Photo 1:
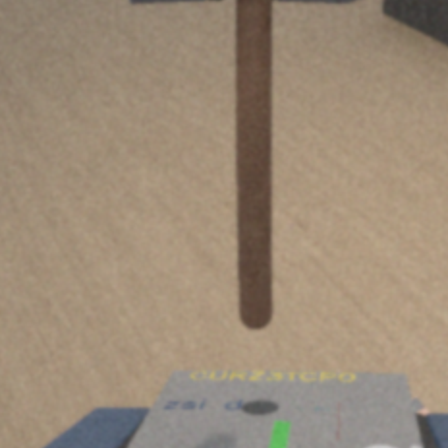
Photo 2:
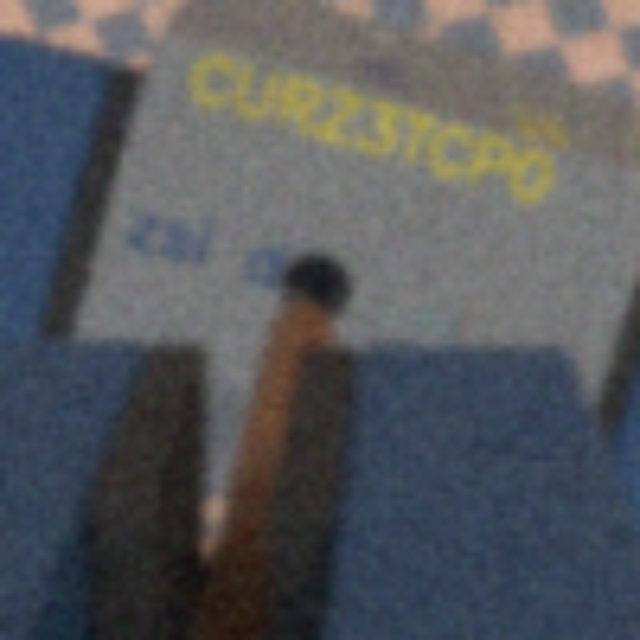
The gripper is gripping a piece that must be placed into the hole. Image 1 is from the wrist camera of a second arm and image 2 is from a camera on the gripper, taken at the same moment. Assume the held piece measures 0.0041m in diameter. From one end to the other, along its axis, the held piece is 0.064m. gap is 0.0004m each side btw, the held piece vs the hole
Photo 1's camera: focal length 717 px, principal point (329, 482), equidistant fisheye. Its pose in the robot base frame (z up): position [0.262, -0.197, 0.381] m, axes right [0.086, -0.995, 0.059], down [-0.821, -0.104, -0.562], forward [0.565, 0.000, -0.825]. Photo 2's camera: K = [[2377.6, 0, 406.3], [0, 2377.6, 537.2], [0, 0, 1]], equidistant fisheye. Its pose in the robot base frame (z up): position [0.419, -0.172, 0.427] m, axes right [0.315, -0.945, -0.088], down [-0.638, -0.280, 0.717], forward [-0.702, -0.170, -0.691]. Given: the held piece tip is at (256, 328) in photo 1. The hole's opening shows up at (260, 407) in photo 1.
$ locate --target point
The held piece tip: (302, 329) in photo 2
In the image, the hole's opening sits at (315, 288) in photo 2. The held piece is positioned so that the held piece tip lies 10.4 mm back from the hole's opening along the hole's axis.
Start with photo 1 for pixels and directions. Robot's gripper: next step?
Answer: It's lined up and straight, so push it straight in.
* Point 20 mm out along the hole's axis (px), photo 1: (256, 251)
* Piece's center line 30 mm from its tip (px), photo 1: (253, 77)
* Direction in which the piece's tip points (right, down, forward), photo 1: [-0.02, 0.87, 0.49]
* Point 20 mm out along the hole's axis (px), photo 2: (297, 374)
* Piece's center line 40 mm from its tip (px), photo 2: (255, 563)
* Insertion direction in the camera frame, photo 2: [0.01, -0.34, 0.94]
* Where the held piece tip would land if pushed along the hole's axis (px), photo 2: (311, 288)
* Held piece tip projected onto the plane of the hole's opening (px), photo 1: (258, 407)
